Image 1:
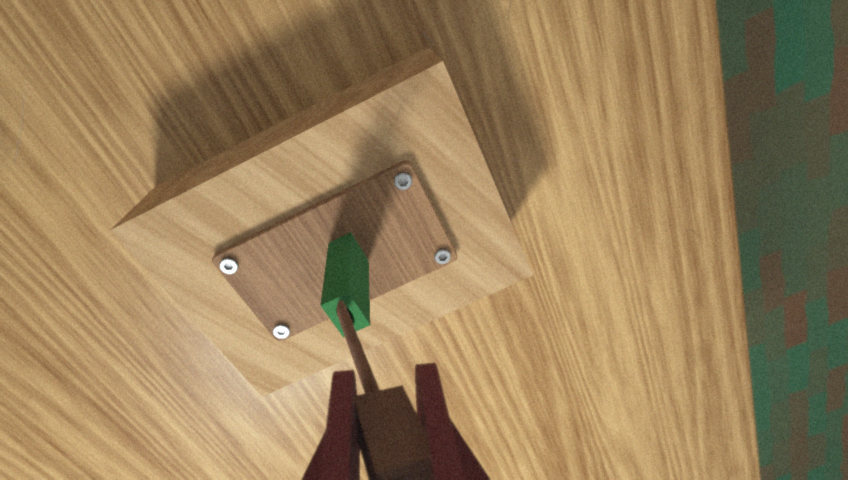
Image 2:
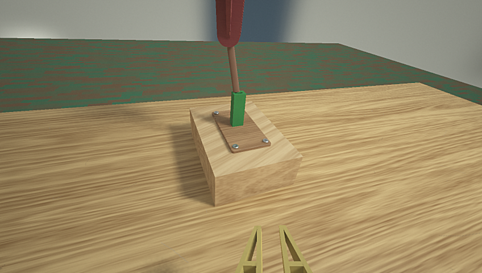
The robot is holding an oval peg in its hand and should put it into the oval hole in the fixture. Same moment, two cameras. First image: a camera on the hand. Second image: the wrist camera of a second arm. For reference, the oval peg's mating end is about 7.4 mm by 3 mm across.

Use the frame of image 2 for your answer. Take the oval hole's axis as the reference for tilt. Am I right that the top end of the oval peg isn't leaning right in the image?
Yes
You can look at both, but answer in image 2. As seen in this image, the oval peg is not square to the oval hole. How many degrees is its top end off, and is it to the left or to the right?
11 degrees, to the left
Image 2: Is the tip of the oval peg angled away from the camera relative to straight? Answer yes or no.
no
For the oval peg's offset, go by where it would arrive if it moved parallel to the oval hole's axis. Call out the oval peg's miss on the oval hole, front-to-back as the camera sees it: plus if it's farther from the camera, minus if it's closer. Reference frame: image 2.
-1 mm
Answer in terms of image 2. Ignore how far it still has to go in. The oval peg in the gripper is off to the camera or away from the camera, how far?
To the camera, 1 mm.
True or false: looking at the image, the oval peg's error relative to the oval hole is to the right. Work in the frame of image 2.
False
